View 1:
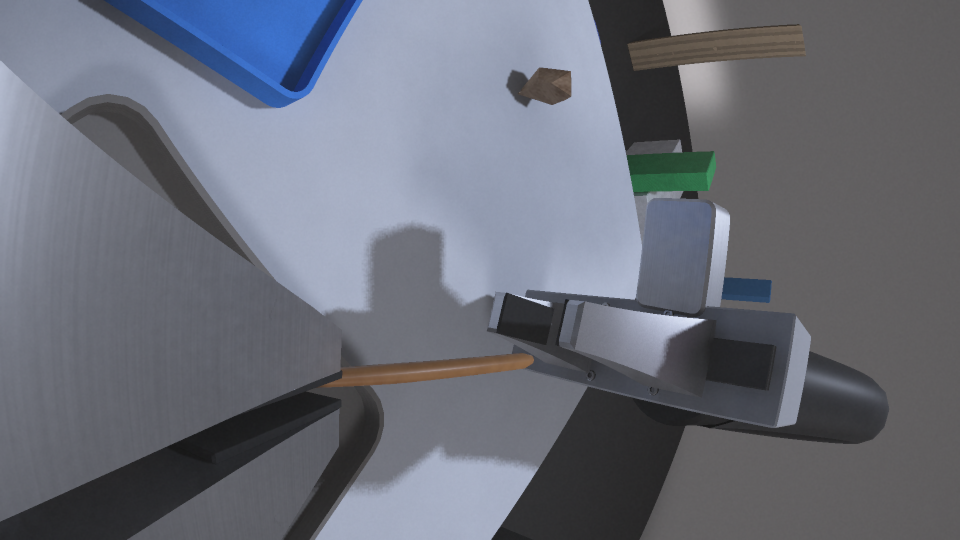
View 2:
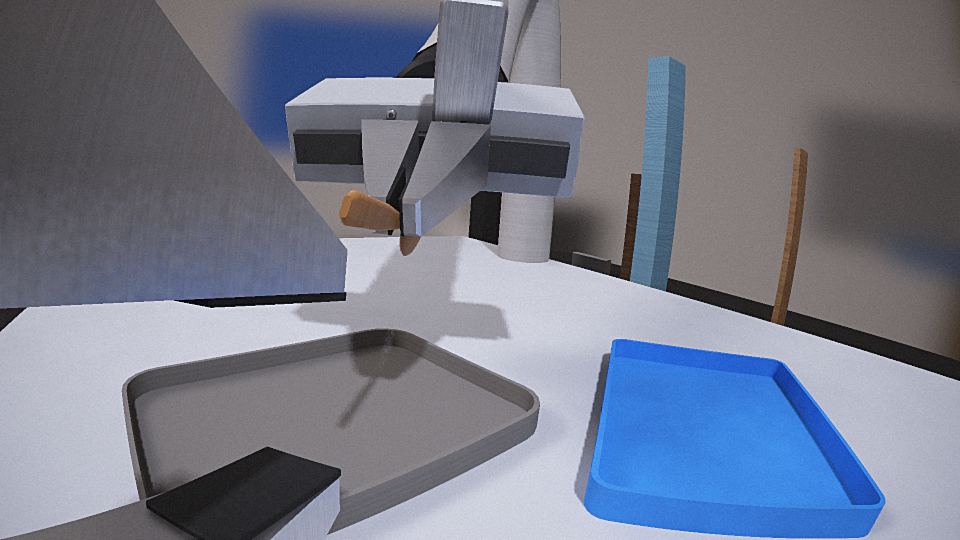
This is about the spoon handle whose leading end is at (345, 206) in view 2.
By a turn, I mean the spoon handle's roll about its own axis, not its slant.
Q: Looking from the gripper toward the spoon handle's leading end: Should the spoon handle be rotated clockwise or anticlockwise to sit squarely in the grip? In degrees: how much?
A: 13 deg clockwise
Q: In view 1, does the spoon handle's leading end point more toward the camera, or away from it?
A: Away
